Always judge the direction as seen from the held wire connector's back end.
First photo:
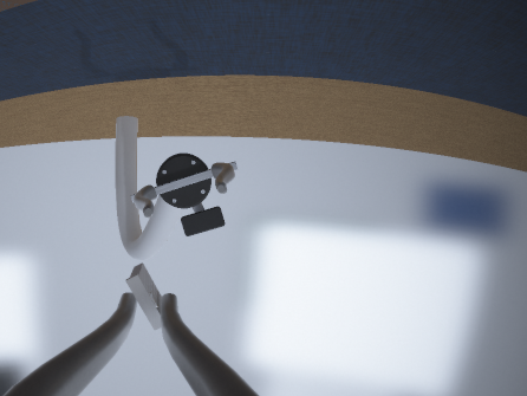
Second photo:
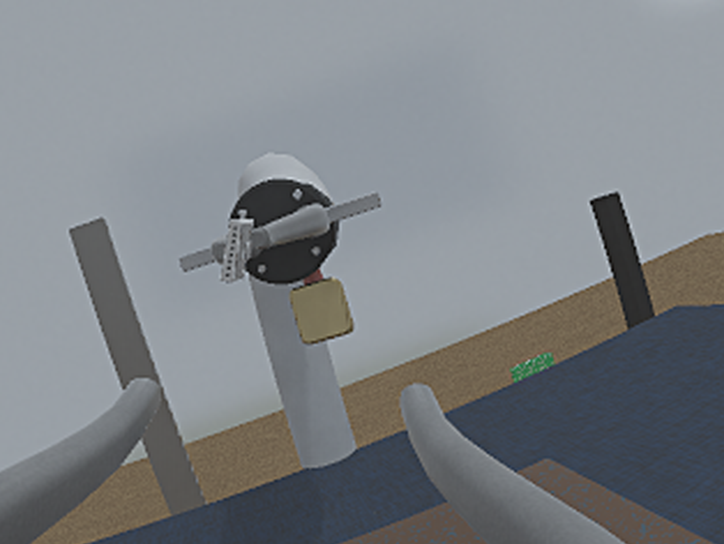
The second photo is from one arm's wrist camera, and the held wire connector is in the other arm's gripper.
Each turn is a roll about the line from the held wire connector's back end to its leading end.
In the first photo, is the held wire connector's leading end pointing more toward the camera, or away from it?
Away
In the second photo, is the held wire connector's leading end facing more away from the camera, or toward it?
Toward
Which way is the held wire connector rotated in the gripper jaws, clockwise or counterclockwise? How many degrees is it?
Counterclockwise, 29 degrees
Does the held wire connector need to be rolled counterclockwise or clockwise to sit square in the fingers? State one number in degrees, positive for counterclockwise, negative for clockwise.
-29
